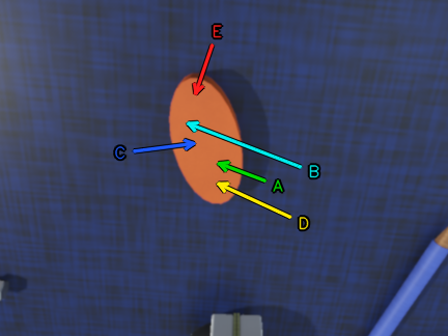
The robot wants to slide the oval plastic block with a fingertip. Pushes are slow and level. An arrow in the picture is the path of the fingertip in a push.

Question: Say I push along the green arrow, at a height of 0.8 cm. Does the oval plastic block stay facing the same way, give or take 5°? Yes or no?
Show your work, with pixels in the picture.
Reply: The push goes from (264, 180) to (219, 163).
In the picture, it goes mostly left.
The center of mass is at (207, 140).
The push's line passes below the center of mass.
Pushing left, below the center of mass, turns it clockwise.
Answer: No
